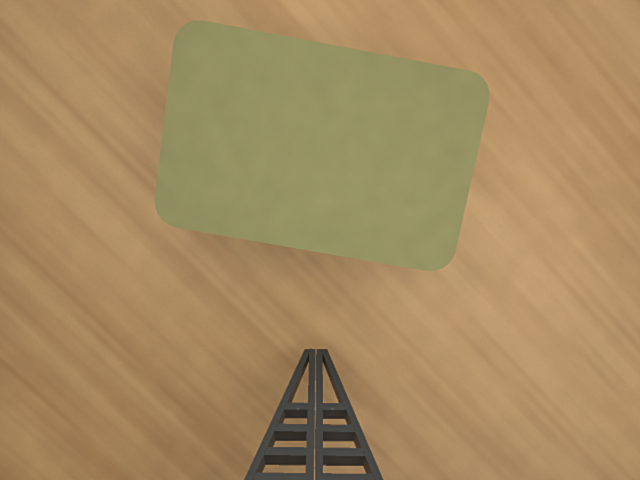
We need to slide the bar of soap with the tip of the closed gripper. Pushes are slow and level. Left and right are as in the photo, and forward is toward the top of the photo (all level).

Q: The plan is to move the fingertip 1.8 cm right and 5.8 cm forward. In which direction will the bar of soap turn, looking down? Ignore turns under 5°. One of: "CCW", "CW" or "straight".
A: CCW
